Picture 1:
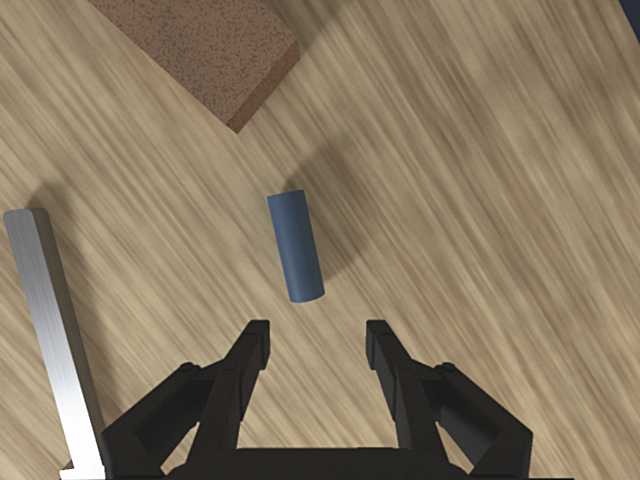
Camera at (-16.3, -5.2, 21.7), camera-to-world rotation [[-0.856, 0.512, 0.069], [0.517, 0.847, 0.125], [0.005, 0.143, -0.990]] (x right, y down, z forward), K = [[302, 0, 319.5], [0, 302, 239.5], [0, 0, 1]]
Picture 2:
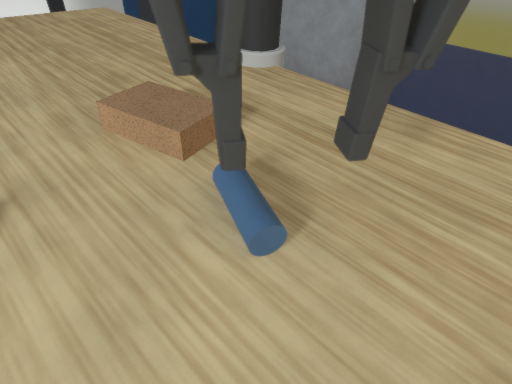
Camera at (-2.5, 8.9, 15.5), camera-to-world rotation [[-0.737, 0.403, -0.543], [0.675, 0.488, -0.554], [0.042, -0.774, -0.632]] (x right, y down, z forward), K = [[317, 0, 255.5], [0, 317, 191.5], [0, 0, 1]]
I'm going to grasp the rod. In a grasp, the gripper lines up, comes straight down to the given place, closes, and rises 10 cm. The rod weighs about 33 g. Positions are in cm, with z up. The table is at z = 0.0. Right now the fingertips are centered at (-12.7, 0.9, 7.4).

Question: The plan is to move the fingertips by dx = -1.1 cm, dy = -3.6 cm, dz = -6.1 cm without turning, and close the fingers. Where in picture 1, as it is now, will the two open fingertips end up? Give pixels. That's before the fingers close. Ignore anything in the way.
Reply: (269, 245) and (339, 245)

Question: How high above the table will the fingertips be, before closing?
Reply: 1.3 cm

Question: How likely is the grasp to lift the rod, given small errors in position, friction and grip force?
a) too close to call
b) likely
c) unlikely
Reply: b
